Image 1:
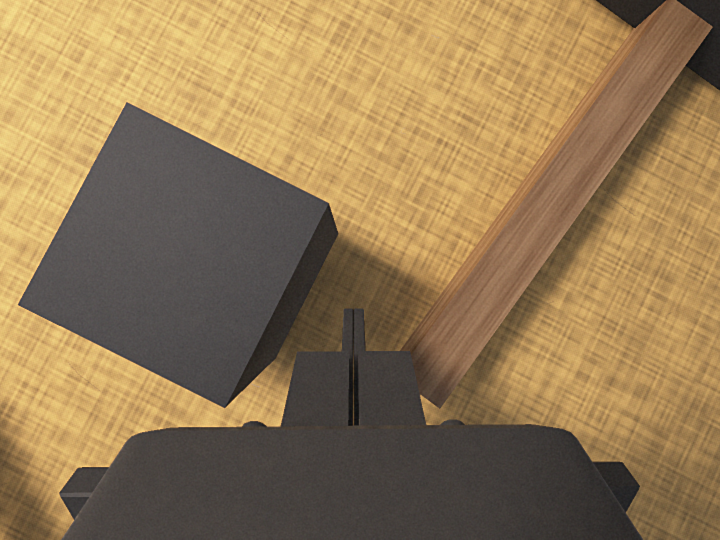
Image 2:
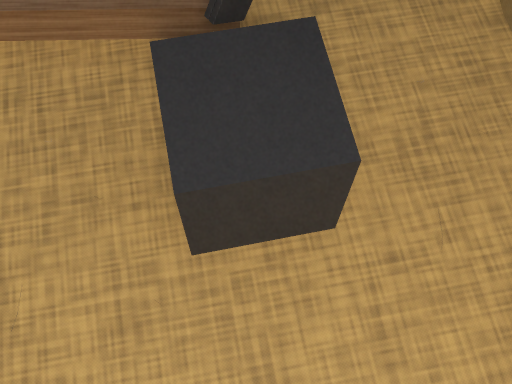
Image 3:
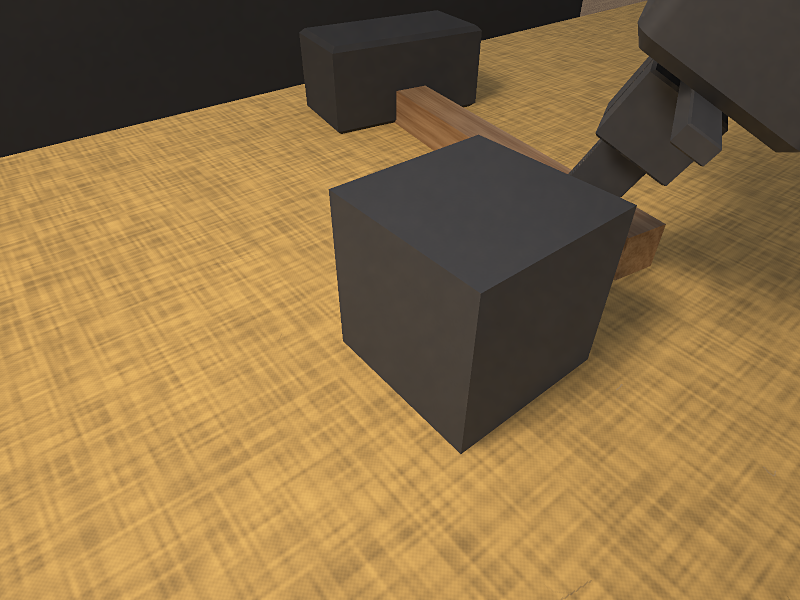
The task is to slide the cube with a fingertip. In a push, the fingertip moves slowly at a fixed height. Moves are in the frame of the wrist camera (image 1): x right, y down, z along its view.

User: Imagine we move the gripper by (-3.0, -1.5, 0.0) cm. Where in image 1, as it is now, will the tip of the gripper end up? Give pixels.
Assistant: (266, 288)

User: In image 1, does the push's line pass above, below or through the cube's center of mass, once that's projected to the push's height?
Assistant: Through it

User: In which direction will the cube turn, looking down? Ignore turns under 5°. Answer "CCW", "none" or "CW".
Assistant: none
